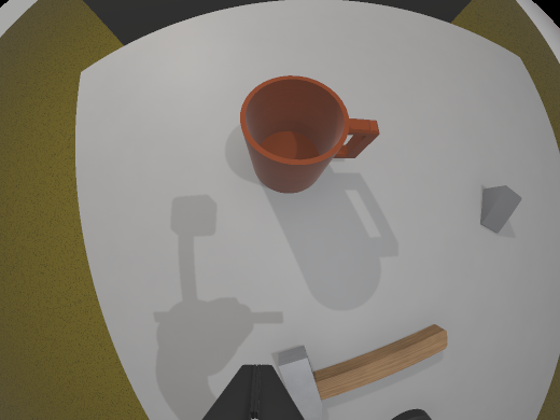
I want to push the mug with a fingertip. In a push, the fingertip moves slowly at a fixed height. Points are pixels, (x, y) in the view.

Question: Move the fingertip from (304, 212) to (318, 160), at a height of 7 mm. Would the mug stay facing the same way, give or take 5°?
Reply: No.
